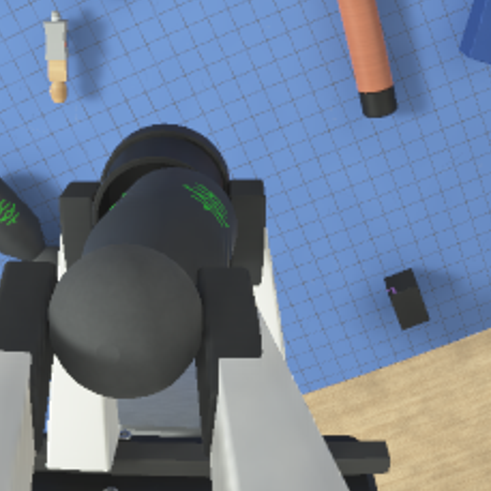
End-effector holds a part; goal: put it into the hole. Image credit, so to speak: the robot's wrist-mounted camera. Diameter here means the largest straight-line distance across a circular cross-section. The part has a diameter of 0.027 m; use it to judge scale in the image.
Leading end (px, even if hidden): (176, 226)
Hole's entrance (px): (156, 220)
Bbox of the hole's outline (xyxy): [97, 163, 216, 274]
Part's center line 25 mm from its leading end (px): (157, 261)
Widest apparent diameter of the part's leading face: 116 px
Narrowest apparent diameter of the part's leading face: 110 px
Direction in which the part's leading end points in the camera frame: [0.15, -0.22, 0.96]
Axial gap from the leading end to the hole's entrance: 5.5 mm
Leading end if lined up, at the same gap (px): (154, 229)
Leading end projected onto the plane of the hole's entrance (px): (178, 217)
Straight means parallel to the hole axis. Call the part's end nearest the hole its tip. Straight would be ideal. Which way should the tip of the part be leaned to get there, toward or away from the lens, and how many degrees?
Toward the lens, 4°
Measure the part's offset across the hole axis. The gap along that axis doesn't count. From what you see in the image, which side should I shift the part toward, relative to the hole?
The left
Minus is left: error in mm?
4.7 mm
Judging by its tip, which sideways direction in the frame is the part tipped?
Right
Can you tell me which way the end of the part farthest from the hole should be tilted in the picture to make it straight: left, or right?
Right
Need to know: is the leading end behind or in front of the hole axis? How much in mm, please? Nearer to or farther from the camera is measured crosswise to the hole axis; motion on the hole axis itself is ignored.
In front, 1.9 mm
